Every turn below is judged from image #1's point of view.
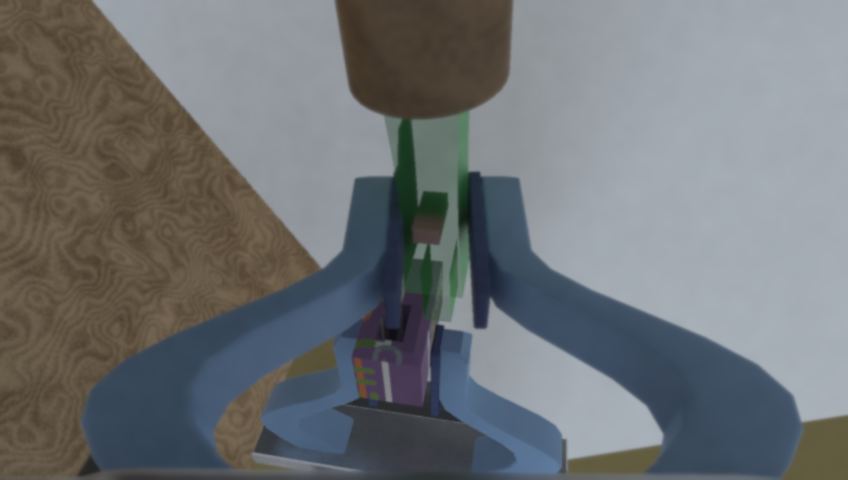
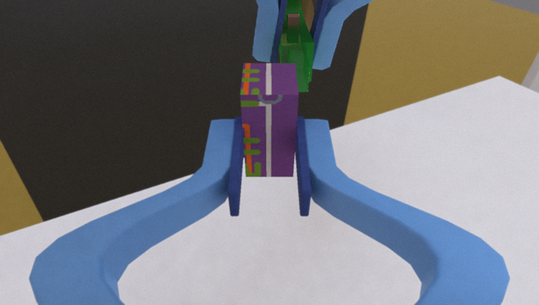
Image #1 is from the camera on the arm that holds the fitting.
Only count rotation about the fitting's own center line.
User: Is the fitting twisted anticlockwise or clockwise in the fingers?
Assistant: Clockwise
